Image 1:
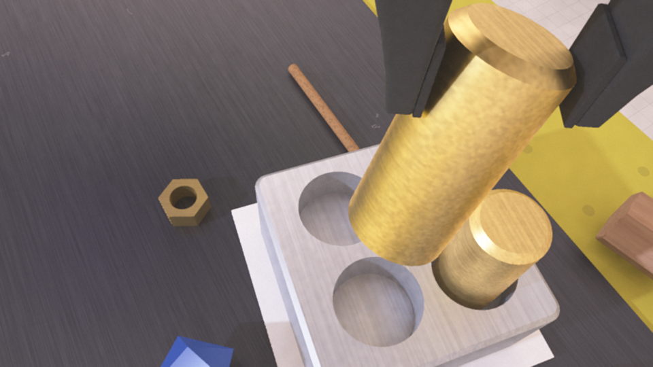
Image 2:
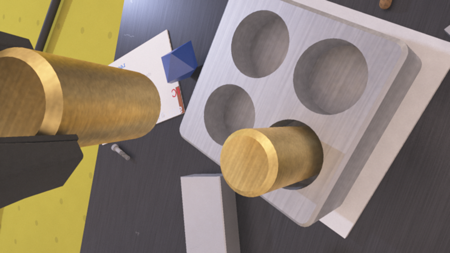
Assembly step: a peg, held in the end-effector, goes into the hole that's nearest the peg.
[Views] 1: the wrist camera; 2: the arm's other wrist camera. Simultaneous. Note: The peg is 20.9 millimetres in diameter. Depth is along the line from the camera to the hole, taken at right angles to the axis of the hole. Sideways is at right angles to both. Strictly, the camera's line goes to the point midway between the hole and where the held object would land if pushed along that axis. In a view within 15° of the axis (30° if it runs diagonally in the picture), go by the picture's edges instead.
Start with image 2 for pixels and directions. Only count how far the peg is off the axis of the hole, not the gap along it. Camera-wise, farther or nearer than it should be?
Farther
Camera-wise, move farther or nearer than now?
Nearer
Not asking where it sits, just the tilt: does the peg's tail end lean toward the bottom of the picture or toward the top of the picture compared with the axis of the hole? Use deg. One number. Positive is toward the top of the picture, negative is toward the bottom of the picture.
-1
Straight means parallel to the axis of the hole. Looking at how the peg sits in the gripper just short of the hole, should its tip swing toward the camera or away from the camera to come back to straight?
Its tip should swing 21° toward the camera.
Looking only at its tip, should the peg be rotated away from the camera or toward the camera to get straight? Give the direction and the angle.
Toward the camera, 21°
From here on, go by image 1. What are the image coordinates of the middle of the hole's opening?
[378, 299]
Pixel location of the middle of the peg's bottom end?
[392, 229]
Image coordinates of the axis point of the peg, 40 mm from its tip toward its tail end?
[498, 67]
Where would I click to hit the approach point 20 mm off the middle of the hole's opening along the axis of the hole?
[390, 275]
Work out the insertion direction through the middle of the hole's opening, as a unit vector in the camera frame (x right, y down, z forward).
[-0.06, 0.50, 0.86]
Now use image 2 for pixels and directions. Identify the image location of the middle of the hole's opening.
[228, 115]
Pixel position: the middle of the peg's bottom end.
[132, 105]
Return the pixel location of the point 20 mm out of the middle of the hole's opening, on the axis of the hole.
[197, 115]
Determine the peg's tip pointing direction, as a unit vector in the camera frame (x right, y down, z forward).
[0.25, -0.05, 0.97]
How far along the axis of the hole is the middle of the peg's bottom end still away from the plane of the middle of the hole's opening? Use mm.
47.5 mm
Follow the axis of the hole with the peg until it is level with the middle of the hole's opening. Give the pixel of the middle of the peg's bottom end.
[222, 108]
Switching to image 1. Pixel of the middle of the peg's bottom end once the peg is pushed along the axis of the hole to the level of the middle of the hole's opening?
[364, 299]
